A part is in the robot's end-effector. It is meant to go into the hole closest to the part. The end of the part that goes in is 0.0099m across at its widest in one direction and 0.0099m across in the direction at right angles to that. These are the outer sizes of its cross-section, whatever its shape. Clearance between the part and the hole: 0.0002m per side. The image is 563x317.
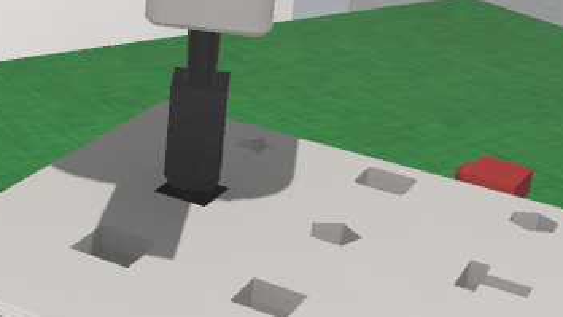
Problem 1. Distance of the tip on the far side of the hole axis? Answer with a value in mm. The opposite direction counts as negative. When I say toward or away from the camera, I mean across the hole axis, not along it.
0.0

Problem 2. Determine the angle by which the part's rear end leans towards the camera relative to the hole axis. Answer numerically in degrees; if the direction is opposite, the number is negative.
2.1

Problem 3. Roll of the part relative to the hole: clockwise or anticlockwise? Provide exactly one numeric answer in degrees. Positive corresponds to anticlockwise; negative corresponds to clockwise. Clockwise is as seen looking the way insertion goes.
22.6
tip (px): (192, 181)
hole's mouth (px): (191, 189)
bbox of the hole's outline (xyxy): [153, 173, 229, 207]
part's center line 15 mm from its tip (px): (198, 105)
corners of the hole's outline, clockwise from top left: (153, 191), (179, 173), (229, 188), (204, 207)
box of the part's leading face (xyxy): [172, 171, 212, 191]
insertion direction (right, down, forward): [-0.06, 0.95, 0.32]
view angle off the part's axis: 64.0°
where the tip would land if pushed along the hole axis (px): (191, 189)
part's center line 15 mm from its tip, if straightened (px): (200, 104)
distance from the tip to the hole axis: 0.0 mm
